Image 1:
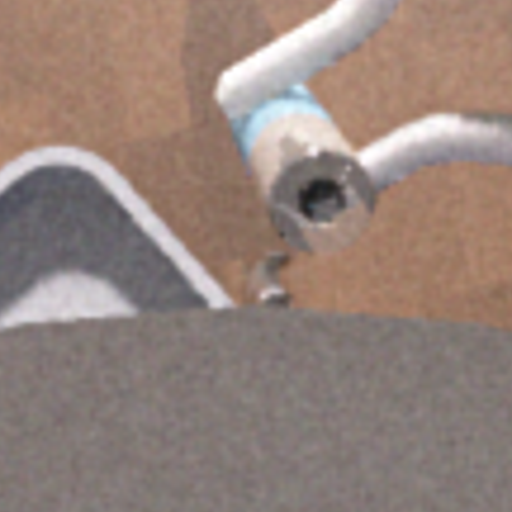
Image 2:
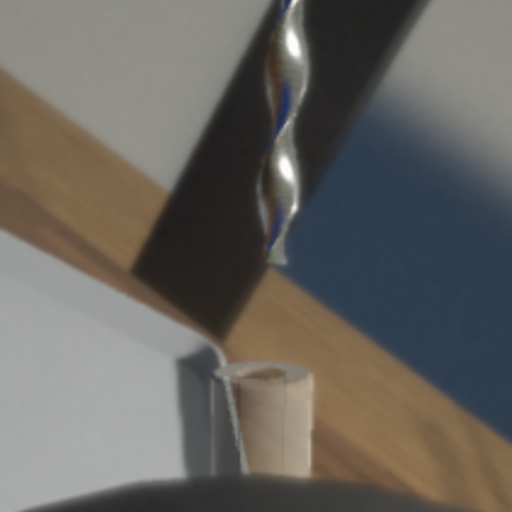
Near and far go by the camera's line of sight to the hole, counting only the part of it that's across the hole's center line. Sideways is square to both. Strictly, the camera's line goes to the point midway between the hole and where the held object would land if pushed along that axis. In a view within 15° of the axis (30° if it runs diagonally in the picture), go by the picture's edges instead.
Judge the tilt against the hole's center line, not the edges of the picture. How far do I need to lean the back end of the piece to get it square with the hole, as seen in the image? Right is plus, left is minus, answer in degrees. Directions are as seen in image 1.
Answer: 6°
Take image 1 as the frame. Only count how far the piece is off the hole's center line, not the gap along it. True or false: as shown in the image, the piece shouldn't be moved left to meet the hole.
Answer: True
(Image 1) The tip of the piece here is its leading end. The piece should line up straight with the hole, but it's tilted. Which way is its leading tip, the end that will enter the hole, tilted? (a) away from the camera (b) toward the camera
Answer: a
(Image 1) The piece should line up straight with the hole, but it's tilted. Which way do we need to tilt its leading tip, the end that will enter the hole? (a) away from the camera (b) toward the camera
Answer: b
